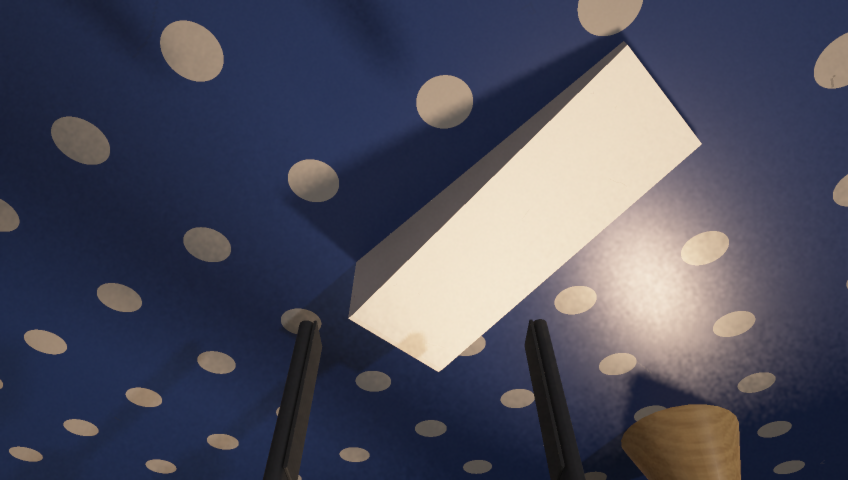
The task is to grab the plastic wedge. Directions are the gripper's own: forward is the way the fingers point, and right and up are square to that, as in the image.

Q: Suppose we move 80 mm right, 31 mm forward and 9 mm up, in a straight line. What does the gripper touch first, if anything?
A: Nothing

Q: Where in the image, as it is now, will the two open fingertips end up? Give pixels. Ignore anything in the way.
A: [603, 231] and [785, 230]

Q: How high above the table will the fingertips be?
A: 19 mm

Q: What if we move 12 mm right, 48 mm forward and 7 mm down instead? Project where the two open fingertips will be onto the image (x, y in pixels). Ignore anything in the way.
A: [379, 236] and [537, 235]
